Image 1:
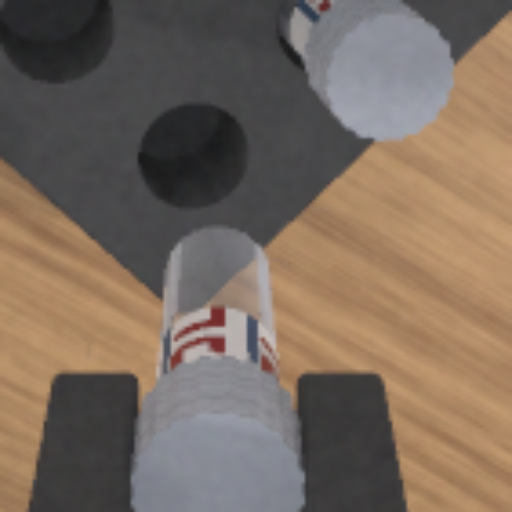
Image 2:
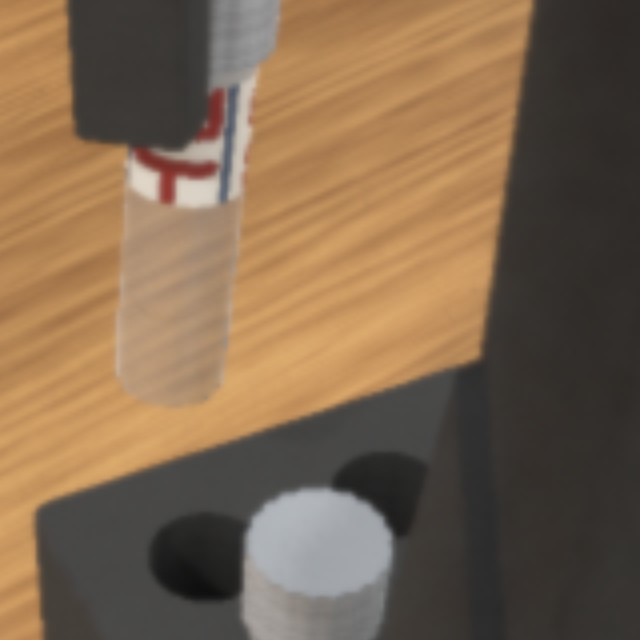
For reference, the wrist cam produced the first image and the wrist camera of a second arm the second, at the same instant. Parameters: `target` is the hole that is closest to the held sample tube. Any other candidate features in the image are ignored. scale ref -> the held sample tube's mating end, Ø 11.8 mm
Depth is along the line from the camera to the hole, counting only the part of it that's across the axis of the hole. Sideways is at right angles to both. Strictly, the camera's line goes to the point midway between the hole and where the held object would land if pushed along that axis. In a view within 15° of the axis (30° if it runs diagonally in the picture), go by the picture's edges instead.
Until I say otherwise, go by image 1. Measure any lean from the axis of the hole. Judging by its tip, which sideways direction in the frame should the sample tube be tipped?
Left
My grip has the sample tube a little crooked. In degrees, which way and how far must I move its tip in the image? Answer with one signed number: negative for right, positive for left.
9°
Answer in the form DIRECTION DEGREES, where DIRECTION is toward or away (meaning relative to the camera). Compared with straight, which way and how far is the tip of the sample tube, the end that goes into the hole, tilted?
away 4
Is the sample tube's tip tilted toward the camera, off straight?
No.
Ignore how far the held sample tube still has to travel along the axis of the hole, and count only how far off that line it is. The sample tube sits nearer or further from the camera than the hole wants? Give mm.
Further, 5 mm.
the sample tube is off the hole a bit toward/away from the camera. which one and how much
away, 5 mm
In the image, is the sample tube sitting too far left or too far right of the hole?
Left
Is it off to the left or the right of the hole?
left
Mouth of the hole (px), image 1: [193, 156]
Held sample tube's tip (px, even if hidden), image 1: [217, 271]
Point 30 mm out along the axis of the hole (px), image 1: [237, 243]
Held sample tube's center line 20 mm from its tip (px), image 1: [217, 348]
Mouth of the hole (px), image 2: [207, 556]
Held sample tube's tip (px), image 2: [169, 379]
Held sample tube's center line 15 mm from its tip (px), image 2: [179, 251]
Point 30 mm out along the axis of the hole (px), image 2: [215, 360]
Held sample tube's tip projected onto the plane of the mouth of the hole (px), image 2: [167, 538]
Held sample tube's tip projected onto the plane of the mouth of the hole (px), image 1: [184, 197]
